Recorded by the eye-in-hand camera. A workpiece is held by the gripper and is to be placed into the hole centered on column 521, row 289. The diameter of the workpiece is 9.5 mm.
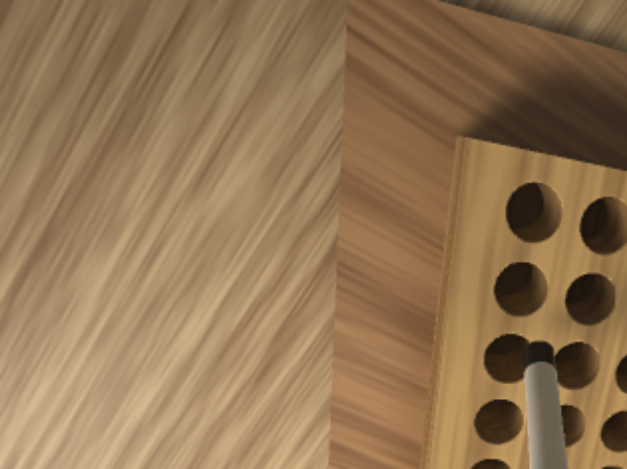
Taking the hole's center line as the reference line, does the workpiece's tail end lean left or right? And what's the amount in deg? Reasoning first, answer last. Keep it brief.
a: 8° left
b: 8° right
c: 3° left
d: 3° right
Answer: Leading end at (538, 350)
30 mm back along its center line: (544, 421)
If it were straight, that would be at (561, 388)
The difference has a component of 15.5 px left
At about 3.7 px/mm, that's 15.5 / 3.7 = 4.2 mm
Its tail end leans asin(4.2 / 30) = 8° that way, so its leading end points right
So: a
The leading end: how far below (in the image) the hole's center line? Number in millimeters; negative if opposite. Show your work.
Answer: Leading end at (538, 350), hole at (521, 289)
Gap along the axis ≈ 12.1 mm
Pushed straight in, it lands at (531, 338)
Its miss has a component of 49.4 px toward the bottom of the picture
Scale that way ≈ 3.09 px/mm
Offset = 49.4 / 3.09 = 16.0 mm
So: +16.0
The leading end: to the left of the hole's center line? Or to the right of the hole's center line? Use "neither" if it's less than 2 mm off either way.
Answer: right
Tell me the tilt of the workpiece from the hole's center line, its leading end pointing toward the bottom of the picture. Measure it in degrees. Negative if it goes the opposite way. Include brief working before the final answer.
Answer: Leading end at (538, 350)
30 mm back along its center line: (544, 421)
If it were straight, that would be at (561, 388)
The difference has a component of 35.0 px toward the bottom of the picture
At about 3.42 px/mm, that's 35.0 / 3.42 = 10.2 mm
Its tail end leans asin(10.2 / 30) = 20° that way, so its leading end points toward the top of the picture
So: -20
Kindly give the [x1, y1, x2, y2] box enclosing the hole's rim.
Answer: [494, 262, 548, 316]
